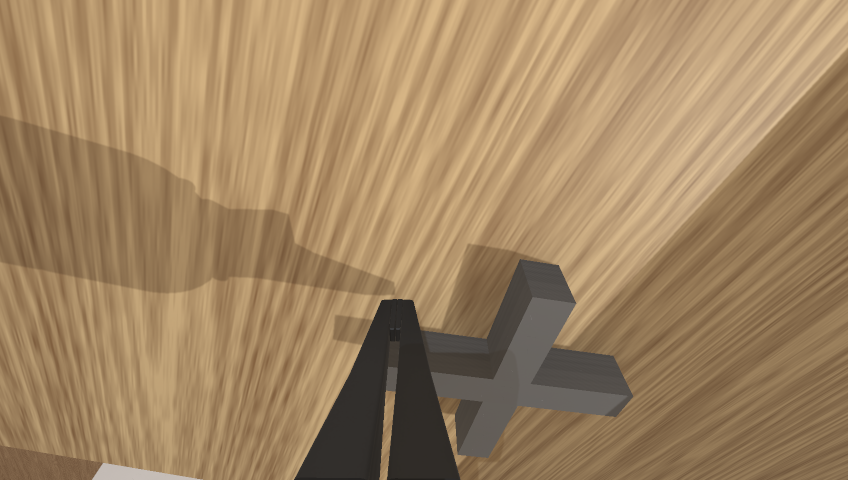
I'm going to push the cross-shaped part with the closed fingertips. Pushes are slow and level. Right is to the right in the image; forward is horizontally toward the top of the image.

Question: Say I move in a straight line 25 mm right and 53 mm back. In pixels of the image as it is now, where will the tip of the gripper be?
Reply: [453, 386]

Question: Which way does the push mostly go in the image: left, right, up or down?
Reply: down

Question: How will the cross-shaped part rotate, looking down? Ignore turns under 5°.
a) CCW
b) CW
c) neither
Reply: a
